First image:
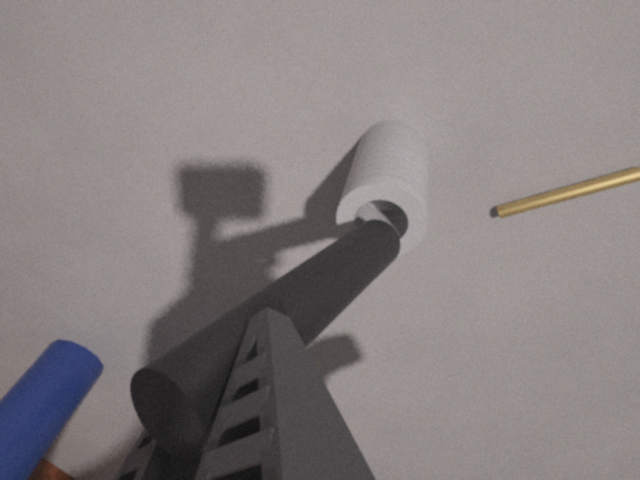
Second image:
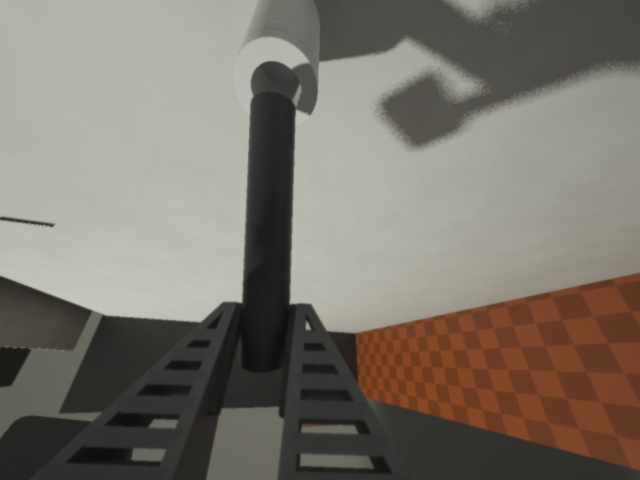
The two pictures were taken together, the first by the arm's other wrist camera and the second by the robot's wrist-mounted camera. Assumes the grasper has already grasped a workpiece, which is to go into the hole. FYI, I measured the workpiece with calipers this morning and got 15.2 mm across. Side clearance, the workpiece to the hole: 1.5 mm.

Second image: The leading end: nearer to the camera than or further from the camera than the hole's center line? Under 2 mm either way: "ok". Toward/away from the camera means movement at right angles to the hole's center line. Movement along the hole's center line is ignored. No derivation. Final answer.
ok
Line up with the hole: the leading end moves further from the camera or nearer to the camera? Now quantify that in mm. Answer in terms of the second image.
Further, 0.1 mm
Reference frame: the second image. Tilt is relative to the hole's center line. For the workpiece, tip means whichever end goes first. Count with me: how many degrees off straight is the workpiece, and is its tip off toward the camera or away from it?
23 degrees, toward the camera.
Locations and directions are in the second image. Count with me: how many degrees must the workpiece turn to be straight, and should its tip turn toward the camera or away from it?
23 degrees, away from the camera.
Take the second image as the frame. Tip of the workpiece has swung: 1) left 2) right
1
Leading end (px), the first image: (377, 242)
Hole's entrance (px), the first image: (380, 222)
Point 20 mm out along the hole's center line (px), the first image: (374, 261)
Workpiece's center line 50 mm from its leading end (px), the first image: (289, 313)
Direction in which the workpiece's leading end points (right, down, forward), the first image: [0.49, -0.29, 0.82]
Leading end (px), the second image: (273, 108)
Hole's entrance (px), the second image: (276, 90)
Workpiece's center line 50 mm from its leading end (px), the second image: (268, 256)
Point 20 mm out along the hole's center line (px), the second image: (269, 126)
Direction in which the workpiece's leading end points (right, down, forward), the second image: [0.02, -1.00, 0.06]
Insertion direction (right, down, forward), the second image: [0.02, -0.89, 0.46]
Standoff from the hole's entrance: 10.5 mm
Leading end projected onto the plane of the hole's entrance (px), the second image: (276, 90)
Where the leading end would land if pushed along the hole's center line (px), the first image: (380, 223)
